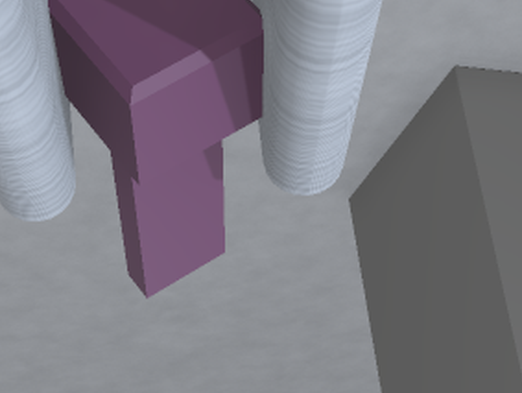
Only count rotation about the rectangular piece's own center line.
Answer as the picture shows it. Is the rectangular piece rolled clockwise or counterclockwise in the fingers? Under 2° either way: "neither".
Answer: Counterclockwise
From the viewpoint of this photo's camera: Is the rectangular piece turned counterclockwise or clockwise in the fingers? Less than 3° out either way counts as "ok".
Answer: Counterclockwise
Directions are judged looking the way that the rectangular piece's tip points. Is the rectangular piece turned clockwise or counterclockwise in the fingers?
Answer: Counterclockwise
